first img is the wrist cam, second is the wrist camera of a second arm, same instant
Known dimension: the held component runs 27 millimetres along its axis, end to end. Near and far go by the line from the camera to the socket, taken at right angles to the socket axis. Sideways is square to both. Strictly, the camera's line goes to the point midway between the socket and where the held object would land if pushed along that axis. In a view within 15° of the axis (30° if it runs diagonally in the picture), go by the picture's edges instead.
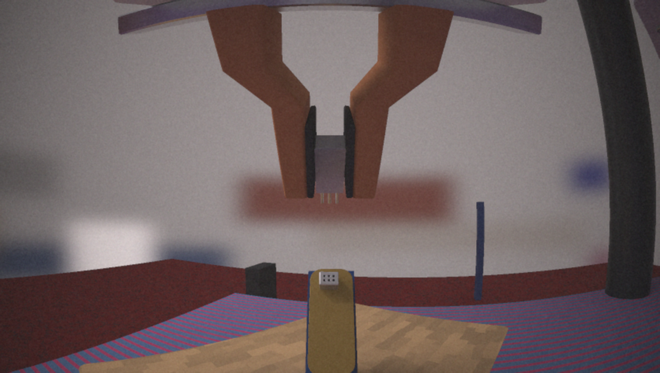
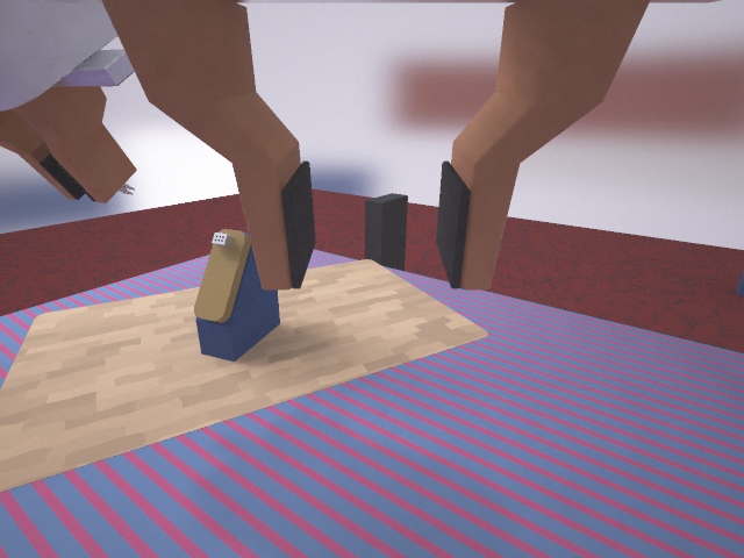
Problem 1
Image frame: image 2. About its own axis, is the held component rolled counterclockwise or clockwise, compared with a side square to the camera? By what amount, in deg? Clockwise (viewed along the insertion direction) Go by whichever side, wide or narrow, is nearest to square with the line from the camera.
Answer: Hard to tell from this view: probably between 6° counterclockwise and 43° counterclockwise. A closer look or another angle would help.
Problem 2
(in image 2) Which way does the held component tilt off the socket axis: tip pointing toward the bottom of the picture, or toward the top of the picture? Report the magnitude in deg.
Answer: Hard to tell from this view: somewhere between 27° up and 5° down. I'd look again from closer, or from another side.
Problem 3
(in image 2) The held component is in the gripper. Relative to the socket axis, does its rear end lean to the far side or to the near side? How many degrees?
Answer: Unclear from this view: somewhere between 15° to the near side and 14° to the far side. I'd look again from closer, or from another side.
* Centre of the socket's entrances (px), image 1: (329, 278)
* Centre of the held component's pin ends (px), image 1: (329, 199)
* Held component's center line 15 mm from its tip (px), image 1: (329, 170)
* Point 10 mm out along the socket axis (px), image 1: (329, 270)
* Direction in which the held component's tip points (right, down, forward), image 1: [-0.01, 0.64, 0.76]
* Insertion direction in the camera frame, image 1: [-0.01, 0.64, 0.77]
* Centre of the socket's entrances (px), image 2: (219, 238)
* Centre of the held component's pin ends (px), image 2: (129, 191)
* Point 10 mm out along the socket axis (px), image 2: (209, 233)
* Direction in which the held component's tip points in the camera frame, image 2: [0.26, 0.25, 0.93]
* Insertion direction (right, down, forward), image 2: [0.26, 0.25, 0.93]
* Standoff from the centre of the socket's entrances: 71.4 mm
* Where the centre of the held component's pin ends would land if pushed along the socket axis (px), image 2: (219, 238)
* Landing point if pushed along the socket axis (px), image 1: (328, 278)
